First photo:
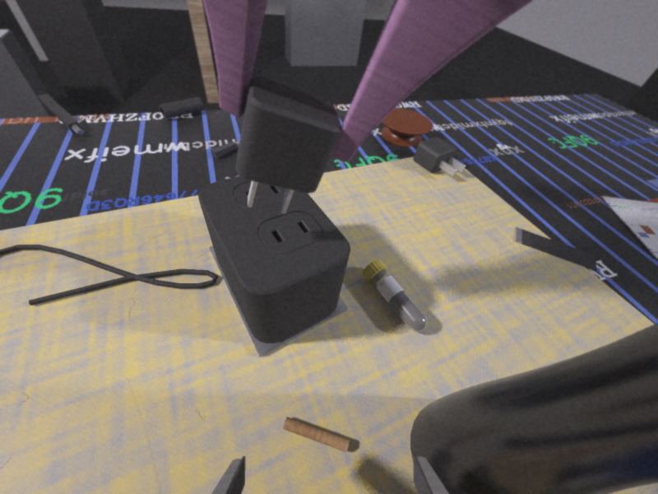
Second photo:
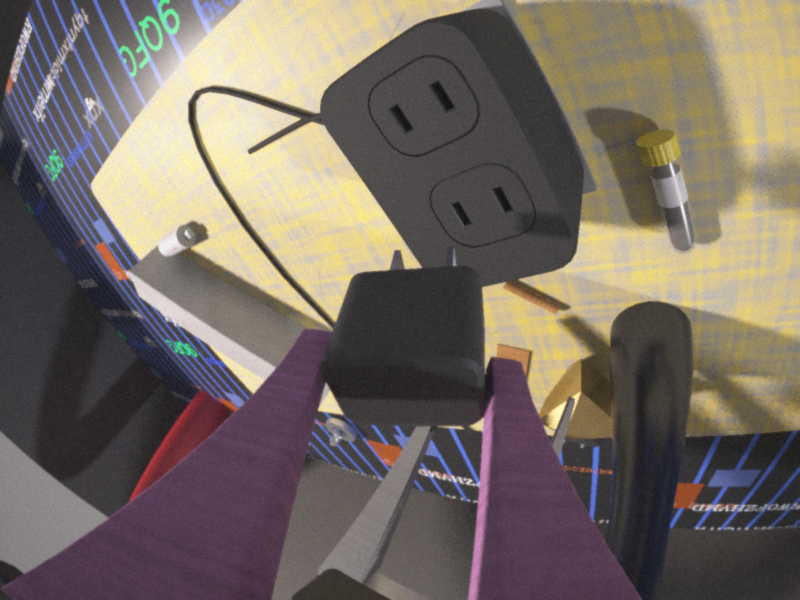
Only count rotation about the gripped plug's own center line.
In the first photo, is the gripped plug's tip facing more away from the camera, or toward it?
away
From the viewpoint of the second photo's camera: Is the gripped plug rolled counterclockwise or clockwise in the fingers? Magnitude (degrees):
counterclockwise, 15 deg
